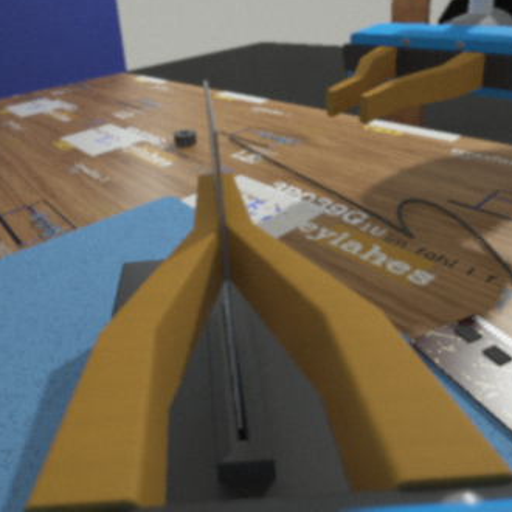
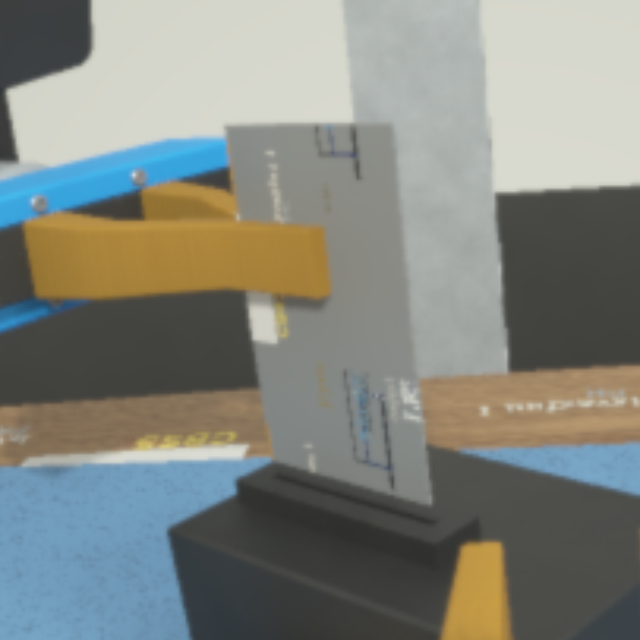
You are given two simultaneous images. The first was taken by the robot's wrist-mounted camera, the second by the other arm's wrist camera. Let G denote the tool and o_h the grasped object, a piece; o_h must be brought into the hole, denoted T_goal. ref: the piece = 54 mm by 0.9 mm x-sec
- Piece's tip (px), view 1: (231, 352)
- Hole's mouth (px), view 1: (232, 360)
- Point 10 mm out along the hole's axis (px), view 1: (230, 336)
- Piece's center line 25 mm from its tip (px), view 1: (225, 289)
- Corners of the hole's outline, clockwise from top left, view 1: (222, 304), (229, 304), (247, 438), (238, 439)
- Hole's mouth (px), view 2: (348, 496)
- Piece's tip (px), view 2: (346, 481)
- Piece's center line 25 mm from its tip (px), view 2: (333, 384)
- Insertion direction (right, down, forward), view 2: [0.07, 0.92, 0.38]
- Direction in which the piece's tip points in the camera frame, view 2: [0.07, 0.92, 0.39]
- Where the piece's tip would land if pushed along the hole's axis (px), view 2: (348, 495)
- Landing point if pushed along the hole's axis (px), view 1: (231, 361)
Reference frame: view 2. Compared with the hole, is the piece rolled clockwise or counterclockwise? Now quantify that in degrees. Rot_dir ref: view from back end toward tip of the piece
0°
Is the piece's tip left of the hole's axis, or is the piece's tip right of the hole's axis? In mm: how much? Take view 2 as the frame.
0.0 mm
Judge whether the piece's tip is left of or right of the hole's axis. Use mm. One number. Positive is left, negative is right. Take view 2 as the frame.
0.0
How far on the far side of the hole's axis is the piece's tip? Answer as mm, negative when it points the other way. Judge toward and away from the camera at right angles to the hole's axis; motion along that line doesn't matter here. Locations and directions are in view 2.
0.6
